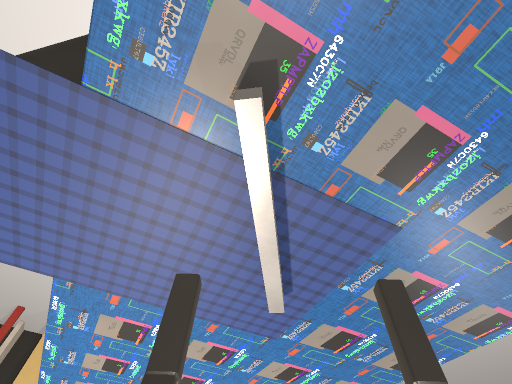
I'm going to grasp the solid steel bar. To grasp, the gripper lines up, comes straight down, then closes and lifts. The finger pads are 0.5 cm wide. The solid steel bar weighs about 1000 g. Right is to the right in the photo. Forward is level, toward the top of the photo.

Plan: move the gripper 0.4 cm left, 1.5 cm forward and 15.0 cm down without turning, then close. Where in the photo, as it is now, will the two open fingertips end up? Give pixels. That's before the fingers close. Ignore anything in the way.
(229, 106) and (315, 107)

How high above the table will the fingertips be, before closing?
0.7 cm

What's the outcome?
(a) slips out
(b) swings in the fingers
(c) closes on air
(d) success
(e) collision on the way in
b
